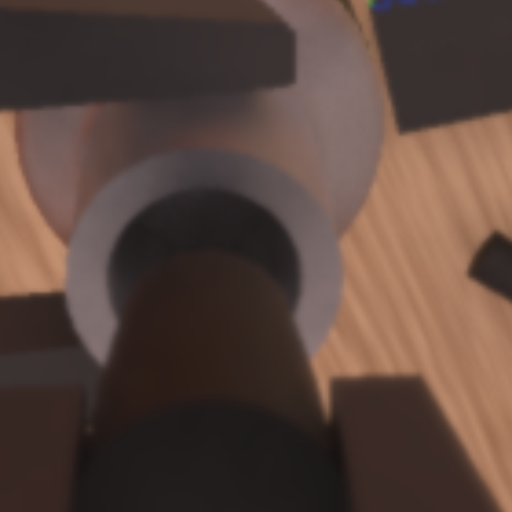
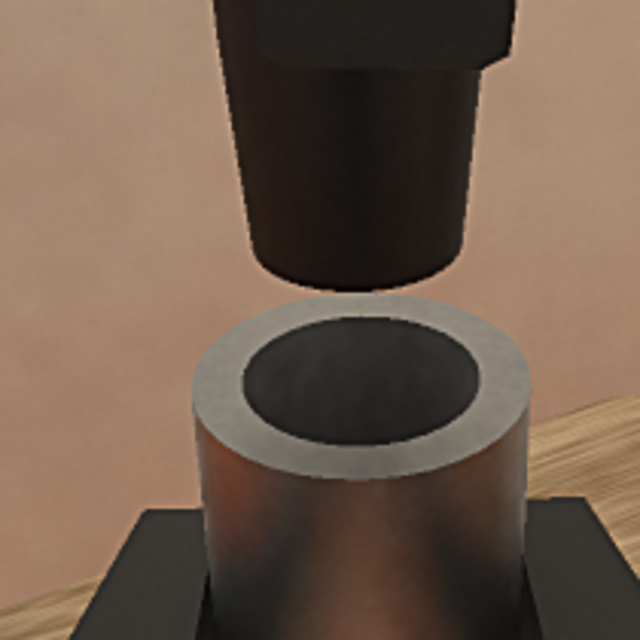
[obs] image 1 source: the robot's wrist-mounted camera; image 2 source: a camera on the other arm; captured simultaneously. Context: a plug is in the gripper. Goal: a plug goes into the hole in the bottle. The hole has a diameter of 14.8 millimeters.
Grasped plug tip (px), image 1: [206, 332]
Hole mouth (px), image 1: [204, 280]
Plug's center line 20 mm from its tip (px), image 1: [210, 472]
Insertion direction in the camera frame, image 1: [-0.04, -0.35, 0.94]
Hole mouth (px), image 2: [361, 376]
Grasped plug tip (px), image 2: [357, 240]
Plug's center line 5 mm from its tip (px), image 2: [355, 162]
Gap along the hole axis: 9.5 mm
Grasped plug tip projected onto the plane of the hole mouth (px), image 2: [361, 376]
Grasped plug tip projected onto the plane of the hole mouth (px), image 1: [204, 280]
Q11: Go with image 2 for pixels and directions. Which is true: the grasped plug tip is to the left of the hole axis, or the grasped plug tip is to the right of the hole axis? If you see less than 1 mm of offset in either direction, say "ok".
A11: ok
